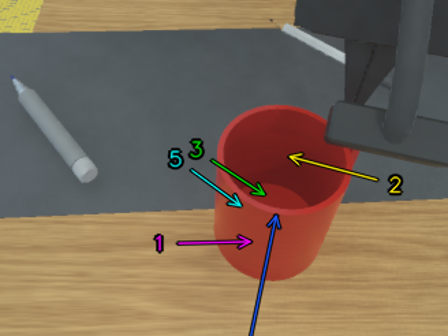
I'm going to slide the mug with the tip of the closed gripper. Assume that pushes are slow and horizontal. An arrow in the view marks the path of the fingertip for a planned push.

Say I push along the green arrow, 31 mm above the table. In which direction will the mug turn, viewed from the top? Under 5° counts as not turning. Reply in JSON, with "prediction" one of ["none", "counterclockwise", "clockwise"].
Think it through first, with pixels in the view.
The push goes from (212, 160) to (264, 194).
In the view, it goes mostly right.
The center of mass is at (281, 196). Projected to the push's height, it's at (279, 203).
The push's line passes through the center of mass.
Pushing right, through the center of mass, slides it with almost no turn.
Answer: {"prediction": "none"}
